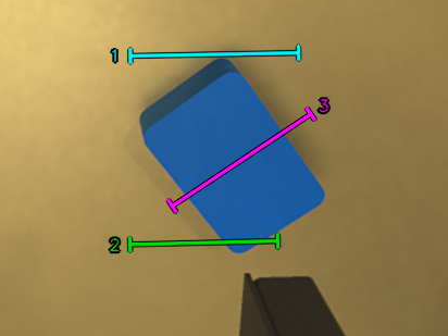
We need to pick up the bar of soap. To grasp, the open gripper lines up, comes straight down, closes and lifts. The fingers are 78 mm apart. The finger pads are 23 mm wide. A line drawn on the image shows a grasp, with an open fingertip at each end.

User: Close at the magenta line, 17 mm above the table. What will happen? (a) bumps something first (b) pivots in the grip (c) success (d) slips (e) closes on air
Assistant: c
